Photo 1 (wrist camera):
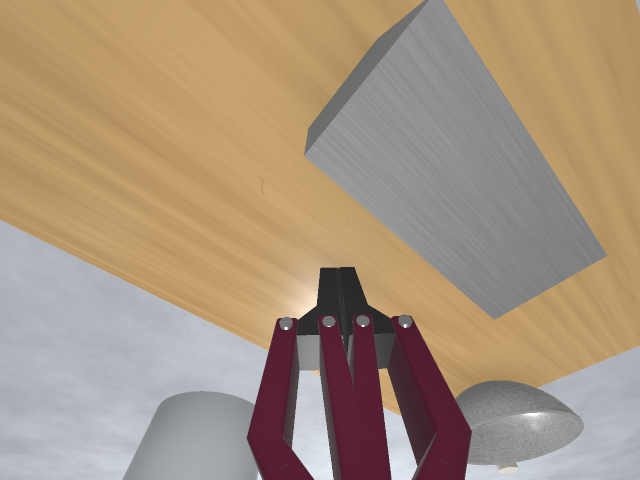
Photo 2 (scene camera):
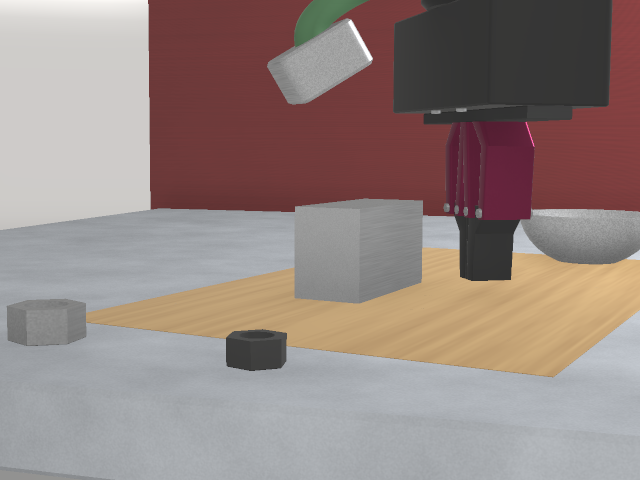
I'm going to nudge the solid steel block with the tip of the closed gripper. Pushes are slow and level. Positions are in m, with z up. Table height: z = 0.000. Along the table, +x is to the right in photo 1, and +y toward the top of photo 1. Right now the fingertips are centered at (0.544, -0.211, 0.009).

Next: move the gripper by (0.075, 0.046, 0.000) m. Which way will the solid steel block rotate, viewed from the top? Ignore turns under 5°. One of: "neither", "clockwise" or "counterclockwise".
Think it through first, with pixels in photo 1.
The push goes from (336, 284) to (525, 195).
In photo 1, it goes mostly right.
The center of mass is at (437, 183). Projected to the push's height, it's at (421, 171).
The push's line passes below the center of mass.
Pushing right, below the center of mass, turns it counterclockwise.
Answer: counterclockwise
